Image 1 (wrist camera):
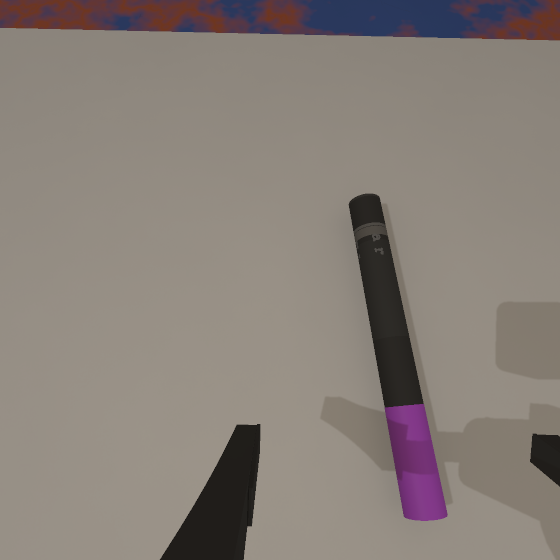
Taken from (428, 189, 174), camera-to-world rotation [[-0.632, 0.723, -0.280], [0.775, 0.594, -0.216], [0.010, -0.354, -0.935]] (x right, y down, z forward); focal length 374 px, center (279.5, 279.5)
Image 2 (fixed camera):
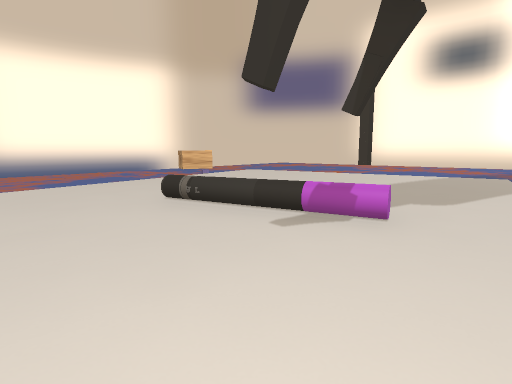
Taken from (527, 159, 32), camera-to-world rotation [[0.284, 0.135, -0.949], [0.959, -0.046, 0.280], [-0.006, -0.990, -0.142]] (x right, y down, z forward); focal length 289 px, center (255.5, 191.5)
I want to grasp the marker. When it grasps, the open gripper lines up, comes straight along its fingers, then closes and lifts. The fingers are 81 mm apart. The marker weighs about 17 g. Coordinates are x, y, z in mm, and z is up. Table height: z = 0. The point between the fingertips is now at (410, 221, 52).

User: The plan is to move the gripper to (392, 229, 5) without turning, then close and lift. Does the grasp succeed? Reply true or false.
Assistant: true

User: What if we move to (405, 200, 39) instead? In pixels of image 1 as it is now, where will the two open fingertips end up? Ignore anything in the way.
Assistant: (224, 382) and (456, 389)
